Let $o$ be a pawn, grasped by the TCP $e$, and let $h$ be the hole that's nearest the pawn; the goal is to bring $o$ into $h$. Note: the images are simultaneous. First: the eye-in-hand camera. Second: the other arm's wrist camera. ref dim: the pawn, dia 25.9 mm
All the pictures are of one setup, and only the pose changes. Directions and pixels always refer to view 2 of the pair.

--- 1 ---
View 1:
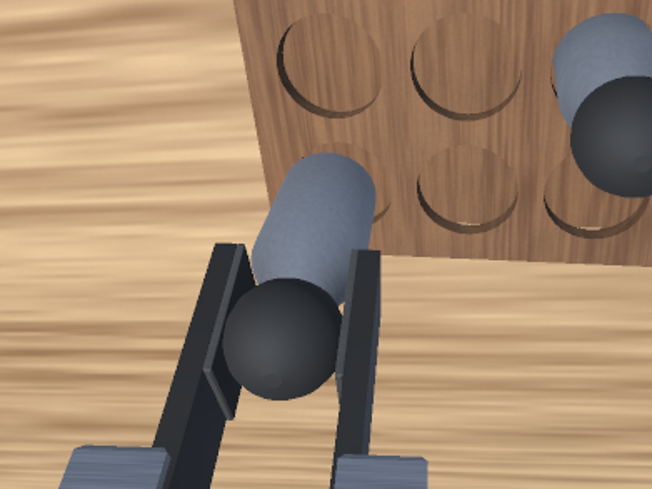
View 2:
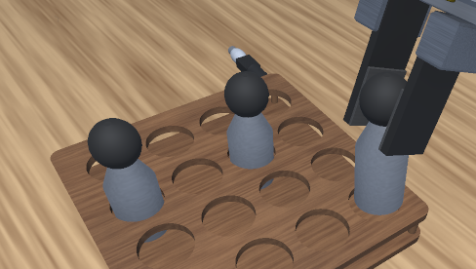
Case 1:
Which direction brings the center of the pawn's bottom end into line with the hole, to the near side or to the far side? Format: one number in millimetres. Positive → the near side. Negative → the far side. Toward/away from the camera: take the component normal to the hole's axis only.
-2
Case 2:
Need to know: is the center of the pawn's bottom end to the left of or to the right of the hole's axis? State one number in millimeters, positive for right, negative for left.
+2
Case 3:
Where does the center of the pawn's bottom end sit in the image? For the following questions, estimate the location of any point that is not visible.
[378, 198]
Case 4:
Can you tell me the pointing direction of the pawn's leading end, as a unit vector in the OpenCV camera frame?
[0.05, 0.68, 0.73]

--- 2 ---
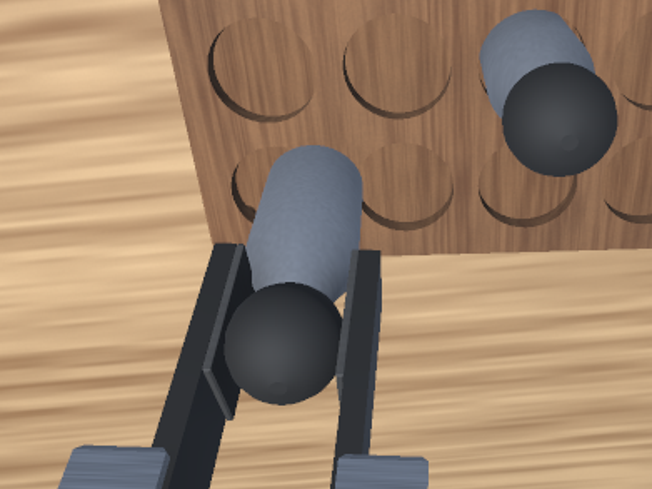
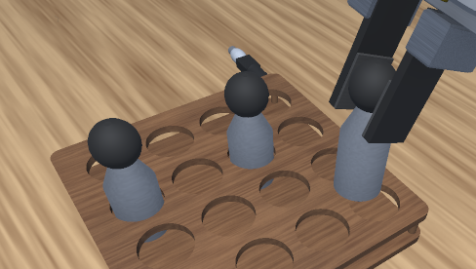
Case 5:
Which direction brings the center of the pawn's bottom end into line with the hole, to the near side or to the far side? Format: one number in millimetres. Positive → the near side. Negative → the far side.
+5
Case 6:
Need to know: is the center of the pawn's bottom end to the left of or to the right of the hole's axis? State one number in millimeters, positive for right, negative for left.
-11
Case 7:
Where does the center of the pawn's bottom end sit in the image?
[356, 186]
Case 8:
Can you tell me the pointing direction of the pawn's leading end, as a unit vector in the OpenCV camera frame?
[-0.06, 0.68, 0.73]

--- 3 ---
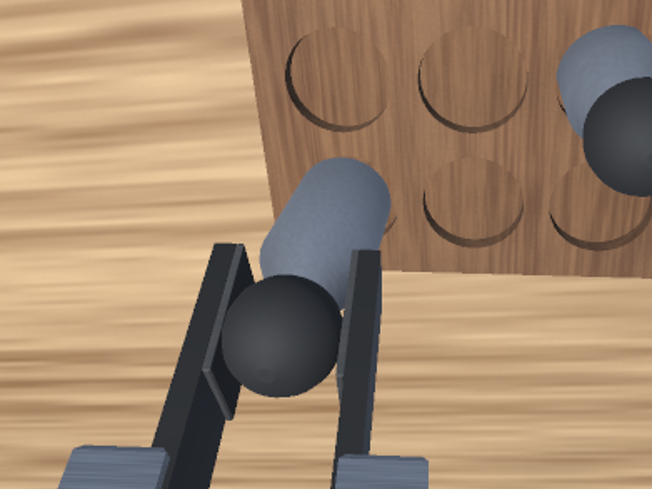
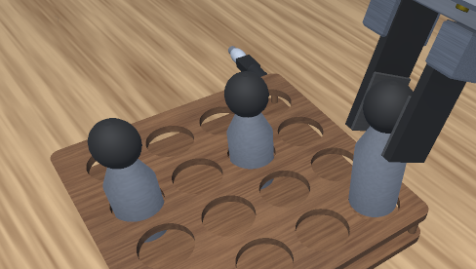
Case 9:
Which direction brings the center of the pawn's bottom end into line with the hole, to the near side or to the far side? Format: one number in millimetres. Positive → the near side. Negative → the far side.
-2
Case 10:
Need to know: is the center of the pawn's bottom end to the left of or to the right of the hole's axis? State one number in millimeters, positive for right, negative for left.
-1
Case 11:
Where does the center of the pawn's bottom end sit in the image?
[372, 199]
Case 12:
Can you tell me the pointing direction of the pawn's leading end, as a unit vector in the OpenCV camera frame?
[-0.03, 0.64, 0.77]

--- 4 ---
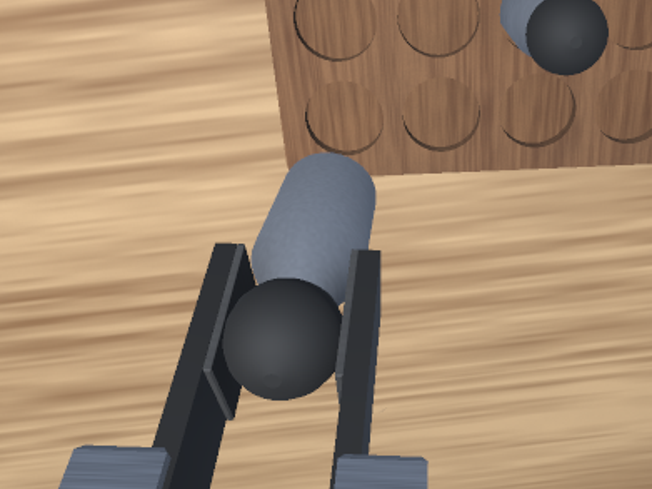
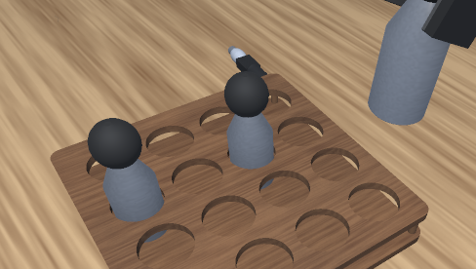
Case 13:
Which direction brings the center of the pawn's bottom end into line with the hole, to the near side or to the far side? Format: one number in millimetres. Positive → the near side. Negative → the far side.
+3
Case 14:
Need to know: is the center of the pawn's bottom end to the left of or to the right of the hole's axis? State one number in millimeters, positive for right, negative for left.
+1
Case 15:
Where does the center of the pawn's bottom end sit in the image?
[396, 107]
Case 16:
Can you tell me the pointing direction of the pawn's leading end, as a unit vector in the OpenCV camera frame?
[-0.11, 0.62, 0.78]

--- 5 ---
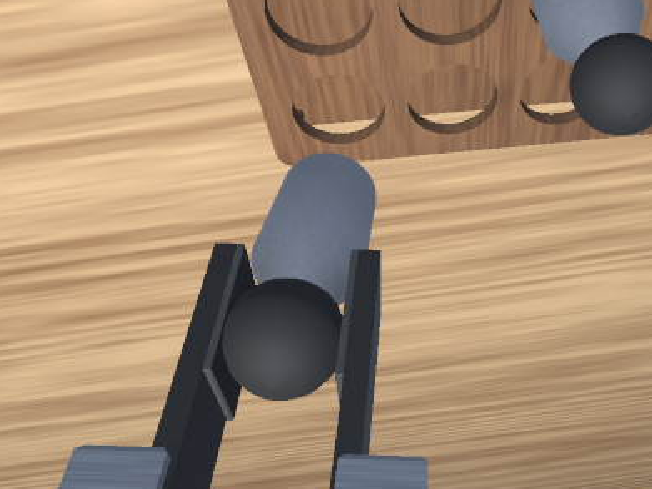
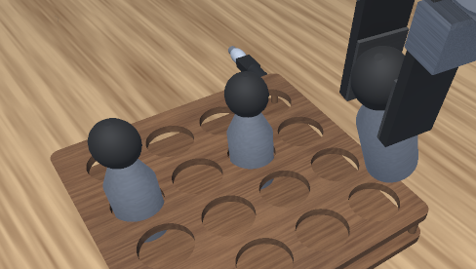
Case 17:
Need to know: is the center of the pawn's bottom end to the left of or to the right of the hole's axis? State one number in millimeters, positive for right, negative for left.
+4
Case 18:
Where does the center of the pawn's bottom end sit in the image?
[391, 159]
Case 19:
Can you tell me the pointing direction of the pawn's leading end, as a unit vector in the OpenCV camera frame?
[0.22, 0.37, 0.90]

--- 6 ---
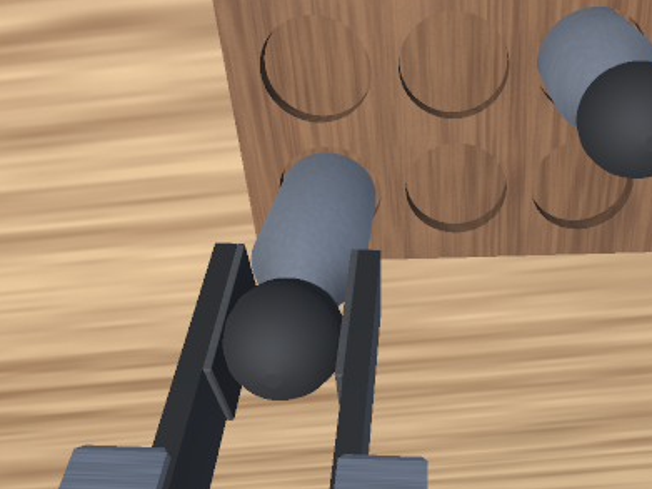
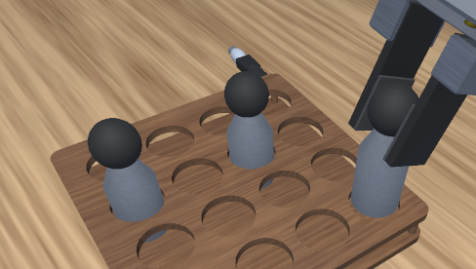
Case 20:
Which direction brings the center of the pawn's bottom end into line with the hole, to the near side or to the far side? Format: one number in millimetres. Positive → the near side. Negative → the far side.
0
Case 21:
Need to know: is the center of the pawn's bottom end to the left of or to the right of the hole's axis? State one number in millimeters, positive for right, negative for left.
0
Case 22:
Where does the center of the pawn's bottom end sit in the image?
[374, 200]
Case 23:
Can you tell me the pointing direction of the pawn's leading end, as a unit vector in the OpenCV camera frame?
[-0.04, 0.62, 0.79]
